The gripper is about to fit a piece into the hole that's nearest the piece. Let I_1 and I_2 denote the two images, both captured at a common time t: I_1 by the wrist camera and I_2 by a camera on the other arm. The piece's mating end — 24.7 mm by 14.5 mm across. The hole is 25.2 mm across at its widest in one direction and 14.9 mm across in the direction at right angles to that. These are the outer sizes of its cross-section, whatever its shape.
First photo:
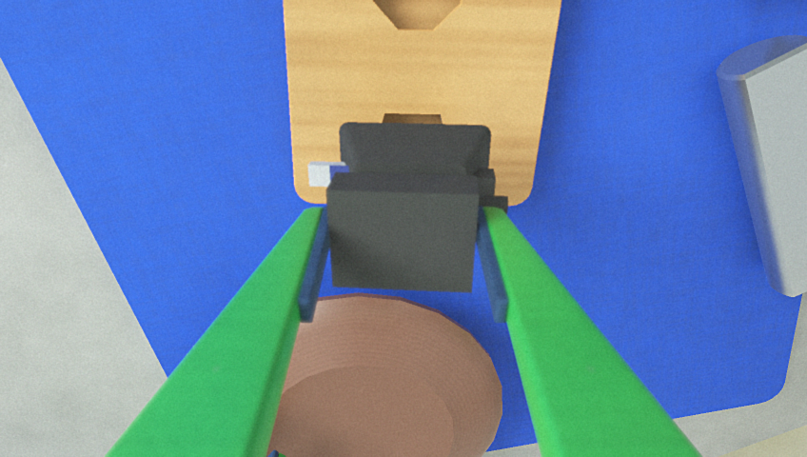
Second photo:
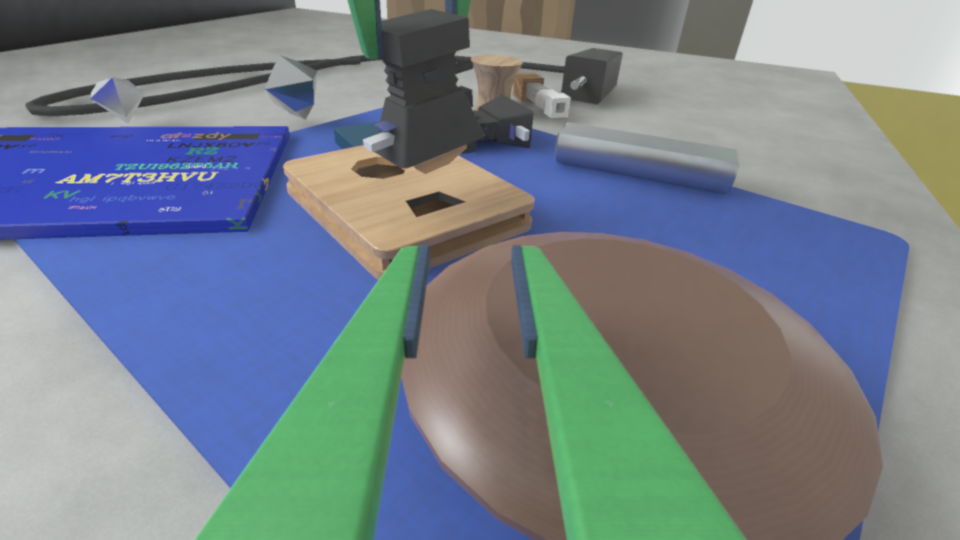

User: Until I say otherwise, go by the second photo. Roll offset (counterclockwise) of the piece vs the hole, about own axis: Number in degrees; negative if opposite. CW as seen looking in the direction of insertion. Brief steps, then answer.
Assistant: Across its tip, its midline runs from (420,171) to (443,161)
Matched to the hole, that would run from (420,170) to (444,161)
So it's rolled about 2° counterclockwise
Final answer: 2
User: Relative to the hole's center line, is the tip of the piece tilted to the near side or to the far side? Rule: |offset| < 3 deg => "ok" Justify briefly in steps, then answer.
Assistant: Tip at (432,166)
50 mm back along its center line: (417,32)
If it were straight, that would be at (432,29)
The difference has a component of 1.9 px to the near side
At about 0.5 px/mm, that's 1.9 / 0.5 = 3.8 mm
Its rear end leans asin(3.8 / 50) = 4° that way, so its tip points to the far side
Final answer: Far side
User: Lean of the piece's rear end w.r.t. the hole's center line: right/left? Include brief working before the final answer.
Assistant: Tip at (432,166)
50 mm back along its center line: (417,32)
If it were straight, that would be at (432,29)
The difference has a component of 15.0 px left
At about 2.94 px/mm, that's 15.0 / 2.94 = 5.1 mm
Its rear end leans asin(5.1 / 50) = 6° that way, so its tip points right
Final answer: Left
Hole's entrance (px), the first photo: (411,137)
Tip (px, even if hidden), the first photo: (415,154)
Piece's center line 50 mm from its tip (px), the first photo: (402,235)
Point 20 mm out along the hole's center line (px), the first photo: (416,158)
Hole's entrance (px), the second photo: (432,202)
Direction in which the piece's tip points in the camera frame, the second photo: [0.05, 0.78, 0.62]
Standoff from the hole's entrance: 16.2 mm
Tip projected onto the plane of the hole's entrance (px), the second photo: (432,202)
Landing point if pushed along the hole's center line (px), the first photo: (411,137)
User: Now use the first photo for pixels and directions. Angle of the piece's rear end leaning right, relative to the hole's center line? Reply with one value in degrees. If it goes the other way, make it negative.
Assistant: -7
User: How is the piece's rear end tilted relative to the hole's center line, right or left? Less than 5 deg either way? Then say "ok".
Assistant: Left
